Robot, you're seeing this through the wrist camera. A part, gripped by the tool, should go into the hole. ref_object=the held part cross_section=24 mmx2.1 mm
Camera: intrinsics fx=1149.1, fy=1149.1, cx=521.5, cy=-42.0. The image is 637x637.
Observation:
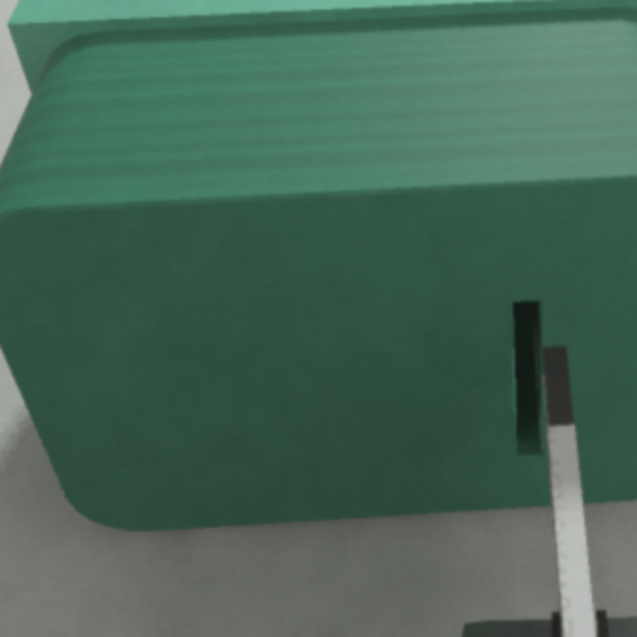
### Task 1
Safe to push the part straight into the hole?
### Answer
No. Shift the part 0.002 m left and 0.002 m farther from the camera. Then push it straight in.
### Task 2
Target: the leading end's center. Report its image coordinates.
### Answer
[558, 429]
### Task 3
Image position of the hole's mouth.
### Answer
[528, 384]
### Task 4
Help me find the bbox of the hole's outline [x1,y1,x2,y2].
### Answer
[512, 301, 541, 457]
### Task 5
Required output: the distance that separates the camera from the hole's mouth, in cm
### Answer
11.8 cm
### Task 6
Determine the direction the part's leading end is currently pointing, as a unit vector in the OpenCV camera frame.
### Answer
[-0.05, -0.55, 0.83]
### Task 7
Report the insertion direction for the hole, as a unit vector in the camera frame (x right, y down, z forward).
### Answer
[-0.06, -0.57, 0.82]
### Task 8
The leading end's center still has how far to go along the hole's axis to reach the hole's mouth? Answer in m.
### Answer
0.006 m
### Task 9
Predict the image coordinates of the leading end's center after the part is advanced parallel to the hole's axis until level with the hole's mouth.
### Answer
[552, 369]
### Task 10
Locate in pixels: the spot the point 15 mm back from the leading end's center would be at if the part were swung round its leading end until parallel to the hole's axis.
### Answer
[573, 598]
